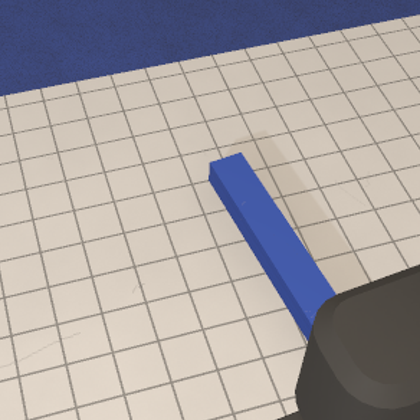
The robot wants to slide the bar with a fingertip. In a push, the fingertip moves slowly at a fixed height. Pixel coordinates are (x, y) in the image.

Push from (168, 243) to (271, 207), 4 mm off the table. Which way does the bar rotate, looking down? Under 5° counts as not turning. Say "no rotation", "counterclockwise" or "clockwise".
clockwise
